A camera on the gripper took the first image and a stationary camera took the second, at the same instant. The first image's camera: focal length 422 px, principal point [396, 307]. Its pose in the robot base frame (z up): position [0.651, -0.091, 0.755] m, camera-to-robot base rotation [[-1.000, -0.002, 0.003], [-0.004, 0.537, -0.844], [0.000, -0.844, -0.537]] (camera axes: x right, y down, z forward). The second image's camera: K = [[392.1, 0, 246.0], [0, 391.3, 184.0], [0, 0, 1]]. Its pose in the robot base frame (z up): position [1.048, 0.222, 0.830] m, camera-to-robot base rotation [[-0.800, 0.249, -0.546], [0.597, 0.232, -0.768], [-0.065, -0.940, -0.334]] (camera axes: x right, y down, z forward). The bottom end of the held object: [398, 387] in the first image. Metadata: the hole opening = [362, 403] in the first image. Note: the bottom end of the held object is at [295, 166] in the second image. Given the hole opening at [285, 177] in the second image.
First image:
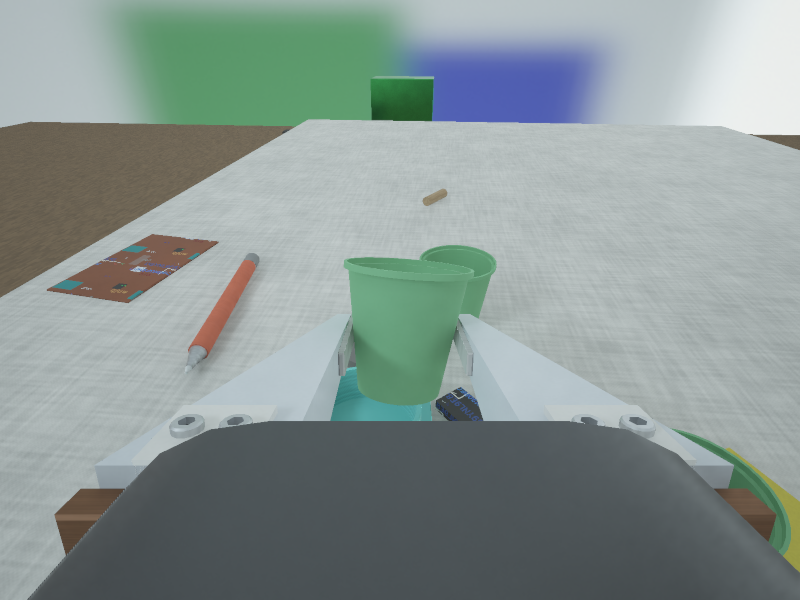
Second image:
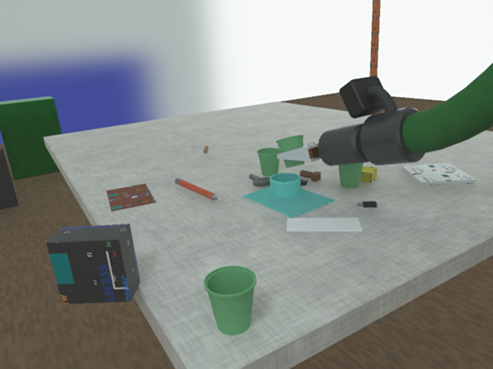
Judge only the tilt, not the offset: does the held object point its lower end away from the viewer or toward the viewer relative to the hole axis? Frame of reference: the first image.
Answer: toward

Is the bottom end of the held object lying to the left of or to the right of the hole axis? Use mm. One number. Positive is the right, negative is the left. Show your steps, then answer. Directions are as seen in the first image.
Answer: Lower end at [398, 387], hole at [362, 403]
Gap along the axis ≈ 17.1 mm
Pushed straight in, it lands at [398, 421]
Its miss has a component of 35.2 px to the right
Scale that way ≈ 2.59 px/mm
Offset = 35.2 / 2.59 = 13.6 mm
Answer: +13.6

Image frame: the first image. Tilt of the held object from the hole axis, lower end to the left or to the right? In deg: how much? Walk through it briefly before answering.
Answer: Lower end at [398, 387]
30 mm back along its center line: [405, 305]
If it were straight, that would be at [398, 317]
The difference has a component of 8.9 px to the right
At about 3.03 px/mm, that's 8.9 / 3.03 = 2.9 mm
Its tail end leans asin(2.9 / 30) = 6° that way, so its lower end points to the left
Answer: left, 6°

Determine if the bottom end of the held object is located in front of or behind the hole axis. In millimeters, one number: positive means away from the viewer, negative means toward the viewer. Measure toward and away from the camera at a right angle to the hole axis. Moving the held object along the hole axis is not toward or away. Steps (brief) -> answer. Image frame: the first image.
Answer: The first image: lower end at [398, 387], hole at [362, 403]
The second image: lower end at [295, 166], hole at [285, 177]
Let g be the gap along the axis, d the offset away from the first image's camera, and s the offset to the right in the first image
s ≈ 13.6 mm
In the first image it looks 4.6 mm out along the axis: 0.71 g + 0.71 d - 0.04 s = 4.6
In the second image it looks 17.1 mm out along the axis: 0.95 g + 0.23 d + 0.23 s = 17.1
Solving: g = 17.1 mm, d = -9.8 mm
Answer: -9.8
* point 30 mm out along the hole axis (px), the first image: [359, 343]
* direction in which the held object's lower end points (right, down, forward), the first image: [-0.08, 0.98, 0.21]
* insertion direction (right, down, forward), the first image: [0.00, 0.84, 0.54]
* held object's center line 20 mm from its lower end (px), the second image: [292, 153]
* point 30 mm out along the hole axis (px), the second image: [284, 158]
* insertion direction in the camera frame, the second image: [0.06, 0.94, 0.33]
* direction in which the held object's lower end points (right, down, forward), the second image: [0.21, 0.98, 0.00]
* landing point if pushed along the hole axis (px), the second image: [295, 176]
